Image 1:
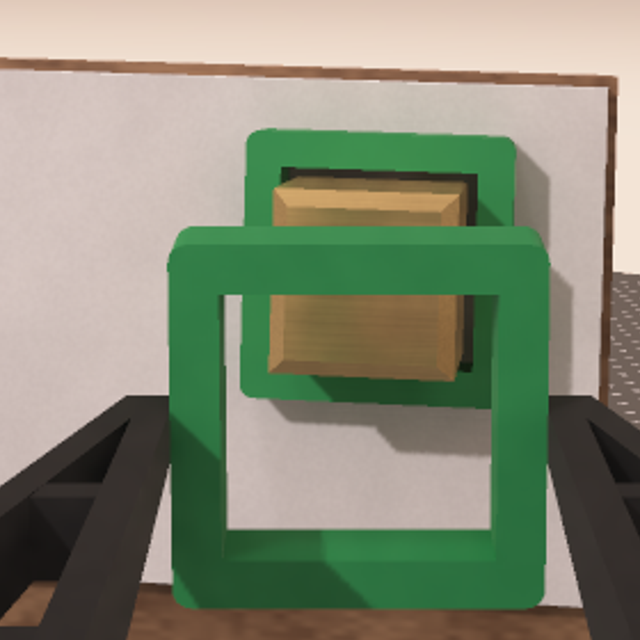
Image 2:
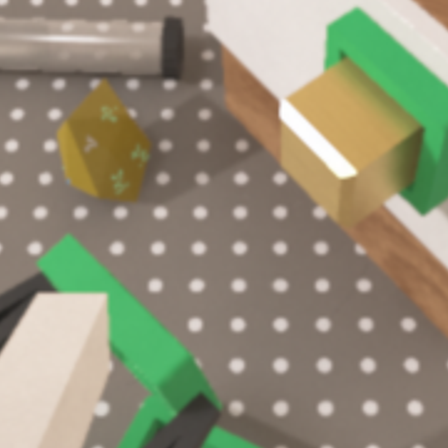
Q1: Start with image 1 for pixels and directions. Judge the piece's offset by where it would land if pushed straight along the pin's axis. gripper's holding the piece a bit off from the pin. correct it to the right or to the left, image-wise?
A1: to the left
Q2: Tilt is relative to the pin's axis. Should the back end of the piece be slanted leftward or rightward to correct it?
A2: It should be slanted leftward.
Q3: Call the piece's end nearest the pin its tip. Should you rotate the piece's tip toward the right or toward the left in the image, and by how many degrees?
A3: Toward the right, 6°
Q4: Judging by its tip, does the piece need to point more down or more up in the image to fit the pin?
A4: down
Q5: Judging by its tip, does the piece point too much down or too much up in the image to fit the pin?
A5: up
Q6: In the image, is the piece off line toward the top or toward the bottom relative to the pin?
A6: Toward the bottom
